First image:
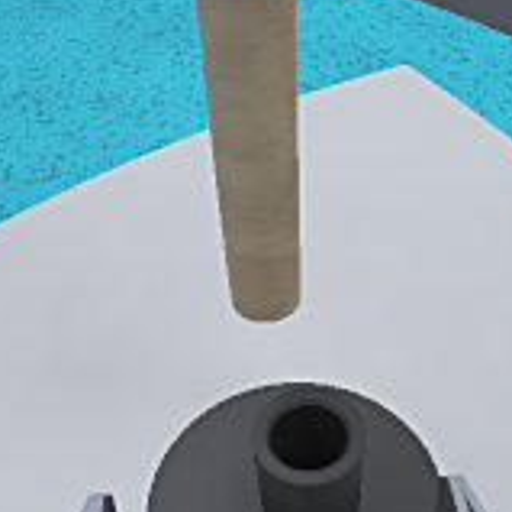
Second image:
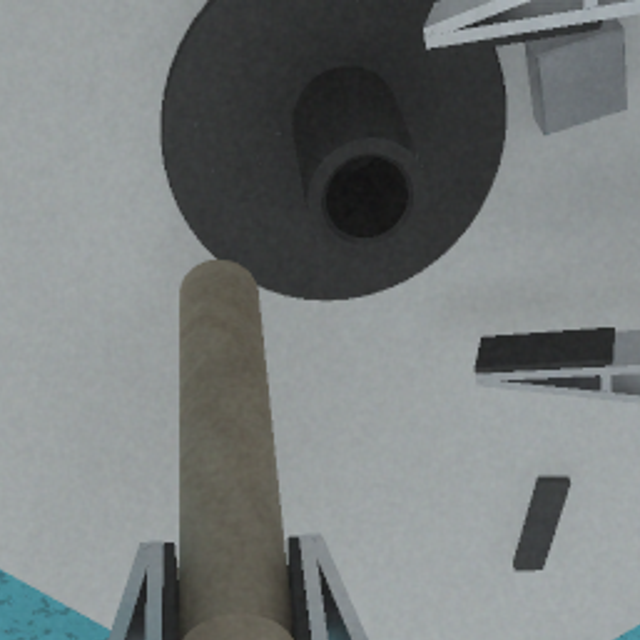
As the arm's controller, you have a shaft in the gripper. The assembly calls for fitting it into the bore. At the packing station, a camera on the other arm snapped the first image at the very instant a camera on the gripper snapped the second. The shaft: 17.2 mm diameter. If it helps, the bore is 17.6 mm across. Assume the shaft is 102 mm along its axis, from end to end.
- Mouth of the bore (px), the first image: (309, 434)
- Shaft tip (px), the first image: (266, 296)
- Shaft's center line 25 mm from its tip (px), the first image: (260, 219)
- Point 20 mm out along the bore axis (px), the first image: (307, 381)
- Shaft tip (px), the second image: (219, 296)
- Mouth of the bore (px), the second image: (367, 200)
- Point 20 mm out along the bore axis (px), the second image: (380, 246)
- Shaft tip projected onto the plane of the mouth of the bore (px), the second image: (218, 279)
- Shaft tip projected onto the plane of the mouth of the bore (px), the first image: (267, 317)

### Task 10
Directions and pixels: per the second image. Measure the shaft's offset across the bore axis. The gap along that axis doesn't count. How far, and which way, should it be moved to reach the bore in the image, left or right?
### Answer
35 mm right

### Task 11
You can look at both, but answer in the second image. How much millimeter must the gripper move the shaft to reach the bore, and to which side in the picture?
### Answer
35 mm to the right

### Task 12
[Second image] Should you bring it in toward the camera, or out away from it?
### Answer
In toward the camera

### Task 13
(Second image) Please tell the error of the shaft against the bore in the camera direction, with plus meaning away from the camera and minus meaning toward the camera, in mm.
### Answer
+12 mm
